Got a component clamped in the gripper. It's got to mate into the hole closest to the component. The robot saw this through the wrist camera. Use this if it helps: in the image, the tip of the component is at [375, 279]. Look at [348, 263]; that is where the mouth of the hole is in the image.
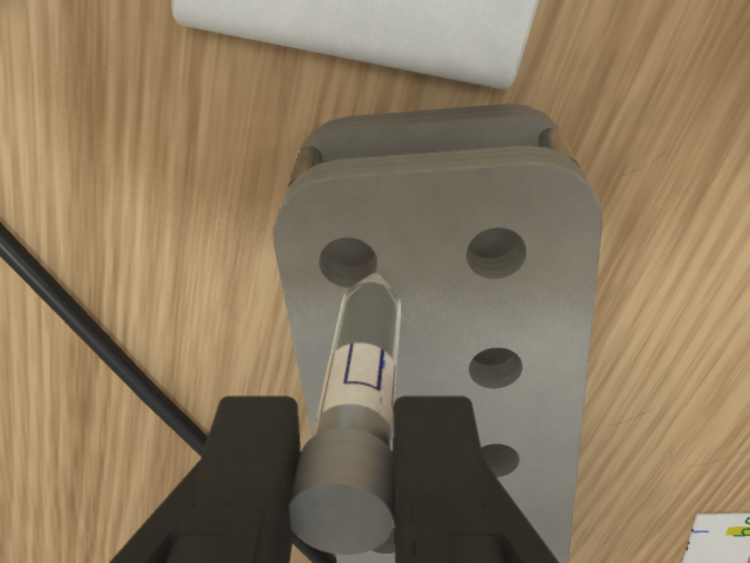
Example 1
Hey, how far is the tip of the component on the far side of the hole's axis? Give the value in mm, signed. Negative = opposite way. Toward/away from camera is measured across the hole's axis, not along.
-0.9
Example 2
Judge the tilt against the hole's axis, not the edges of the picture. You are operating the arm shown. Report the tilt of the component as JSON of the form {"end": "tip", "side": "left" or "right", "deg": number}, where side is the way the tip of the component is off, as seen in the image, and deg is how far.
{"end": "tip", "side": "right", "deg": 3}
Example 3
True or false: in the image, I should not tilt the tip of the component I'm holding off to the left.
False
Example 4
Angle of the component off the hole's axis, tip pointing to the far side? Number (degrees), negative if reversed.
+1
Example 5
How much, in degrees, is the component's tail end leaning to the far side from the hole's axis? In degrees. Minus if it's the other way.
-1
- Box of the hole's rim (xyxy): [319, 237, 377, 287]
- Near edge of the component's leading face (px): [375, 273]
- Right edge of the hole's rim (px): [377, 266]
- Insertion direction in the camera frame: [0.03, -0.54, 0.84]
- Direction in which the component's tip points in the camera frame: [0.08, -0.53, 0.85]
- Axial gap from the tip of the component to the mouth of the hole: 6.1 mm
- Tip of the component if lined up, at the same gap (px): [346, 280]
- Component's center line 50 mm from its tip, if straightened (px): [361, 504]
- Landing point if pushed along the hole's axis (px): [376, 261]
